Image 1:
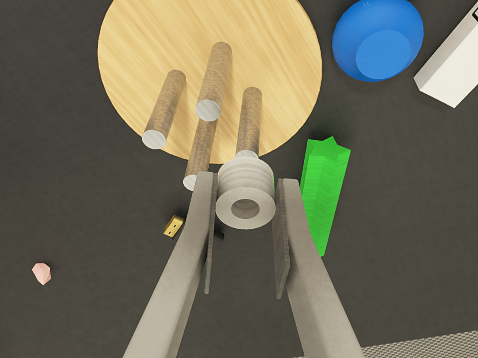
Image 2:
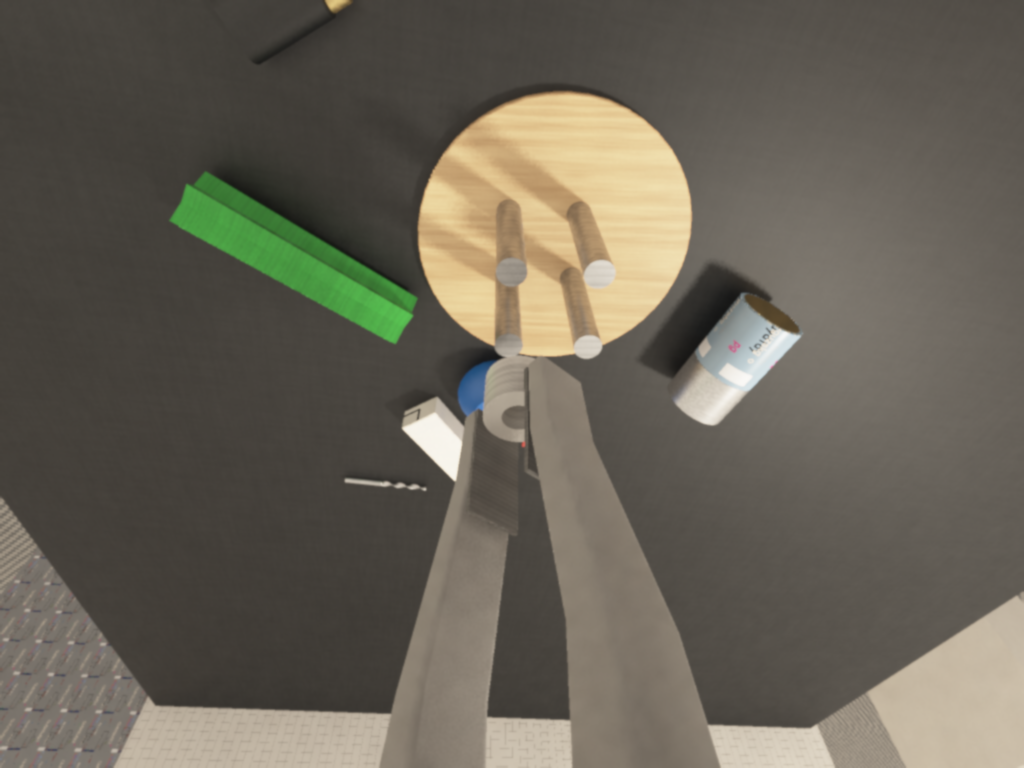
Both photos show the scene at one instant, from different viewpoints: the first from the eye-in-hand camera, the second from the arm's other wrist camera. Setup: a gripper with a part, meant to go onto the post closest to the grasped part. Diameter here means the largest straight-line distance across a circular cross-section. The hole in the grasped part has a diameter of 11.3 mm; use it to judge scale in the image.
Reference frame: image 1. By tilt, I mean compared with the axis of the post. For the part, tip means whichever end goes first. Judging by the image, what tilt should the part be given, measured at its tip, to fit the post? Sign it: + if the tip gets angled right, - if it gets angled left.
3°
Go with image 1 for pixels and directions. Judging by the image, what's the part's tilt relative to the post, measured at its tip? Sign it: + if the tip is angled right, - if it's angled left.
-3°
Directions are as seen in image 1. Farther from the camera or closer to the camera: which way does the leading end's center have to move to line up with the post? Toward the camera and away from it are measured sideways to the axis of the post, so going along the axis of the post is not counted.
Farther
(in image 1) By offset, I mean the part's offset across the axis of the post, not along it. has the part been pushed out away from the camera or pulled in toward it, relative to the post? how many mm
pulled in toward the camera, 4 mm
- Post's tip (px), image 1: (246, 159)
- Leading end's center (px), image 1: (245, 177)
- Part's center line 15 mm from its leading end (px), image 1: (245, 203)
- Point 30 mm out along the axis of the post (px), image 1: (242, 205)
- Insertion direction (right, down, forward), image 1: [0.07, -0.66, 0.75]
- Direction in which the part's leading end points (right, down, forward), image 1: [0.01, -0.67, 0.75]
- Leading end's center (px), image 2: (518, 381)
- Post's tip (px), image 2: (508, 345)
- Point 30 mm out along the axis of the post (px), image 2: (510, 396)
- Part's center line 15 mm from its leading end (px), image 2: (518, 410)
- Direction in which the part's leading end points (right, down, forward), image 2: [0.01, -0.67, 0.75]
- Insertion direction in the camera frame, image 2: [-0.02, -0.63, 0.78]
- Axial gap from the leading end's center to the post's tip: 18 mm
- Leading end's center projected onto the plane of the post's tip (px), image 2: (517, 351)
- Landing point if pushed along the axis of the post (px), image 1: (247, 151)
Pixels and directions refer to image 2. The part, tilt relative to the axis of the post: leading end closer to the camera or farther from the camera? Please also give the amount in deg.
Closer, 3 deg
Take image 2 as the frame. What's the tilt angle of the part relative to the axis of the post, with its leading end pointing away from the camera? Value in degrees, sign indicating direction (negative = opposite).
-3
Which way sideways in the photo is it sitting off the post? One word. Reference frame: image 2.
right
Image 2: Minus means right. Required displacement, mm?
3 mm
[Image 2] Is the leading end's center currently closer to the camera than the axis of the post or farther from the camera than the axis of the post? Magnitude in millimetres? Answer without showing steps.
Farther, 3 mm
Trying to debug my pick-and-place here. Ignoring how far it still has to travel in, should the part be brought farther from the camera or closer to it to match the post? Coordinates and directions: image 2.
Closer
